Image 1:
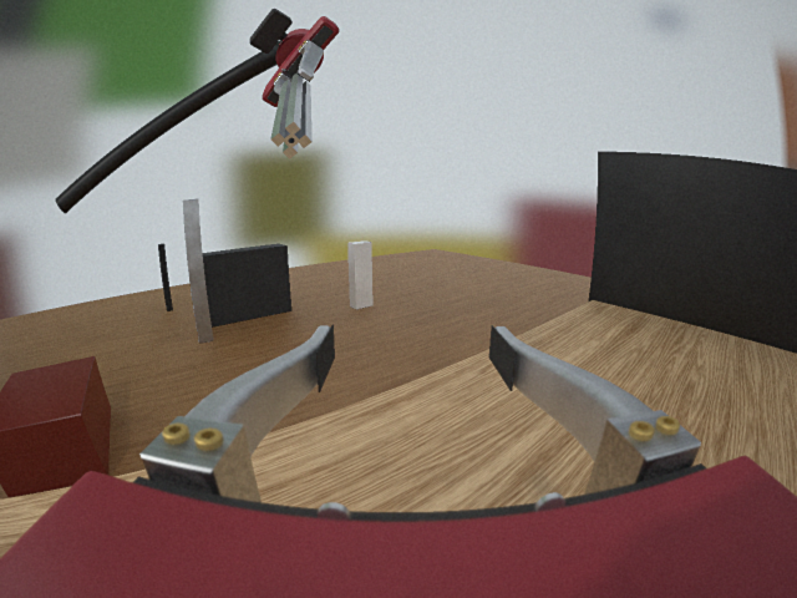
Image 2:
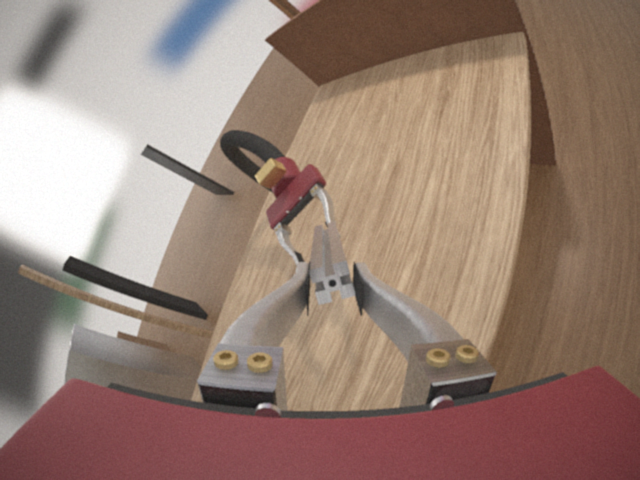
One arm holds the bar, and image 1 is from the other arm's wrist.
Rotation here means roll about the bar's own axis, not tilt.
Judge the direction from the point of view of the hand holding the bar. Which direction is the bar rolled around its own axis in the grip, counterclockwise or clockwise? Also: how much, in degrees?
Counterclockwise, 16 deg
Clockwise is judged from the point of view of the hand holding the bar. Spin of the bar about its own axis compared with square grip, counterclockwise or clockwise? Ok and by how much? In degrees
Counterclockwise, 16 deg
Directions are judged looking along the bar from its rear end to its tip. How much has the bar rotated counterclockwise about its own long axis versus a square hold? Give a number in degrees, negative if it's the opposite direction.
+16
